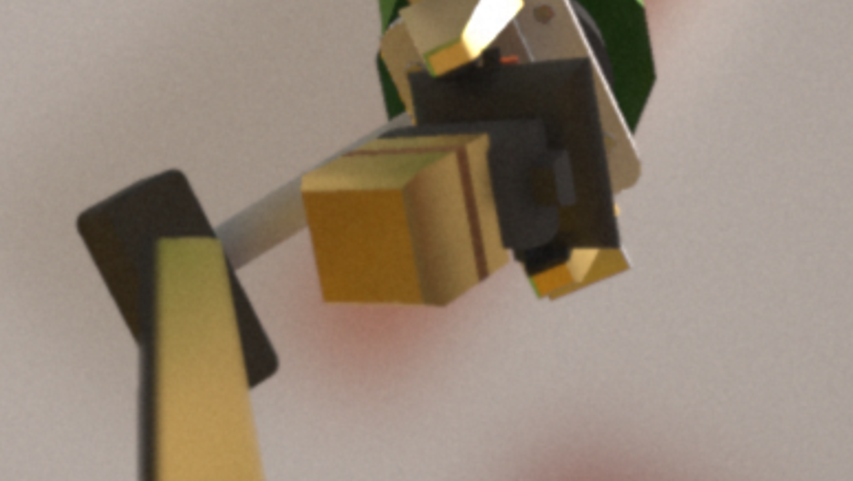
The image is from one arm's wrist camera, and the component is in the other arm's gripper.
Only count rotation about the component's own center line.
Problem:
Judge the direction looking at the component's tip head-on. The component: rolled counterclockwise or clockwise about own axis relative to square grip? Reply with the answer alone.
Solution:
clockwise

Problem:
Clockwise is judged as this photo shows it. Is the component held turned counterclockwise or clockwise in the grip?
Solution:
clockwise

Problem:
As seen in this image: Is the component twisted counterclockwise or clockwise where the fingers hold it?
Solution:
clockwise
